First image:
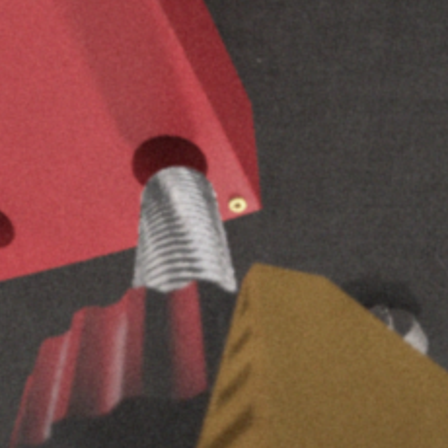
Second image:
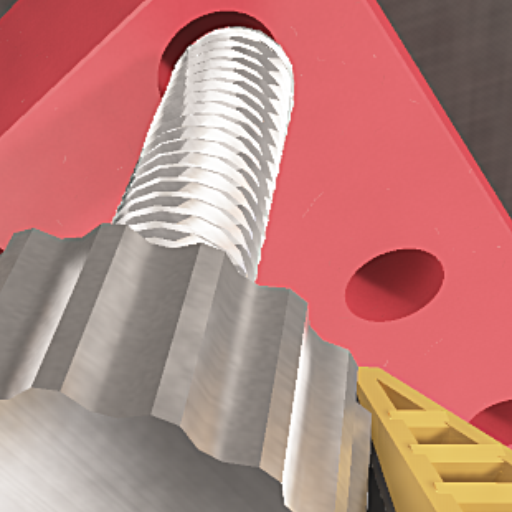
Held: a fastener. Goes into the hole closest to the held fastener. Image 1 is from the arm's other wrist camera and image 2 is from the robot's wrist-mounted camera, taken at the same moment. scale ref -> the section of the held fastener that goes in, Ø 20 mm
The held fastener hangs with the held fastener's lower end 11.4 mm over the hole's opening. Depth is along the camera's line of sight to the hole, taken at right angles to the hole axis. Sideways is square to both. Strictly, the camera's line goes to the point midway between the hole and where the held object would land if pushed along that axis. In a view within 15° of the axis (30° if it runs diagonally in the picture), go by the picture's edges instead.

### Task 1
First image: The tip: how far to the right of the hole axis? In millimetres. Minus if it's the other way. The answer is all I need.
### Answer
3.3

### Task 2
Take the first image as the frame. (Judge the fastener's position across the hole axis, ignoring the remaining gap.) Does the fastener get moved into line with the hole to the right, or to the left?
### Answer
left

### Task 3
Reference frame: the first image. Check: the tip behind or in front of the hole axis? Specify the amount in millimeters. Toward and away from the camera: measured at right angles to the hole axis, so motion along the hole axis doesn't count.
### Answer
Behind, 1.6 mm

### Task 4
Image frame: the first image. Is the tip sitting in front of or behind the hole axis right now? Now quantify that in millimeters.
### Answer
Behind, 1.6 mm

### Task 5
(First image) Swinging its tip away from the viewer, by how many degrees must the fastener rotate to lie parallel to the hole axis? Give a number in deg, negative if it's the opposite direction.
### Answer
-15

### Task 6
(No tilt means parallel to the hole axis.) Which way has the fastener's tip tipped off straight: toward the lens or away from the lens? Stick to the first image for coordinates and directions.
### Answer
Away from the lens, by 15°.

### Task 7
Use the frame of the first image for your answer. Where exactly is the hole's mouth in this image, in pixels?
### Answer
[169, 166]

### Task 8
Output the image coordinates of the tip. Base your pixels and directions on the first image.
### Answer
[178, 199]

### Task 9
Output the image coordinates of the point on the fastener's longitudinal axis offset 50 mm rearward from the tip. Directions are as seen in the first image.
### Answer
[186, 320]

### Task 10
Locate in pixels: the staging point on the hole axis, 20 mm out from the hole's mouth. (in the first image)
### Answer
[163, 216]

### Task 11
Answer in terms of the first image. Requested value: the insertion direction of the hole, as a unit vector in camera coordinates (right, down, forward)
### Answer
[0.06, -0.50, 0.86]

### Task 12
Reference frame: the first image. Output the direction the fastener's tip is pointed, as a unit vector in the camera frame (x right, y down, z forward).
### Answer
[-0.03, -0.26, 0.97]

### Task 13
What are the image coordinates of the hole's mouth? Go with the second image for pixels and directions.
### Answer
[218, 74]

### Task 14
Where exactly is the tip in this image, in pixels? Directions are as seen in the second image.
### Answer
[233, 86]

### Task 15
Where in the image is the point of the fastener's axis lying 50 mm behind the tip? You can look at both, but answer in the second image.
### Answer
[171, 283]

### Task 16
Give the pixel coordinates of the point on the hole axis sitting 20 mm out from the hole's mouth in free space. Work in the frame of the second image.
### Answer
[232, 135]

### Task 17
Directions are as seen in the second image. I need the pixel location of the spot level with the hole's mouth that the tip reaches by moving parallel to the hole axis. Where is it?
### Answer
[225, 53]

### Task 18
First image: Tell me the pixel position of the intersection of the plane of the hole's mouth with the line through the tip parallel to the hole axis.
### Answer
[180, 172]

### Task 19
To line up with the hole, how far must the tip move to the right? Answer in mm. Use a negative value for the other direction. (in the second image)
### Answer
-2.0

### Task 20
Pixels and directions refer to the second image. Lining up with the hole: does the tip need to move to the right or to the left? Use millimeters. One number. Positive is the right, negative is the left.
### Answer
-2.0
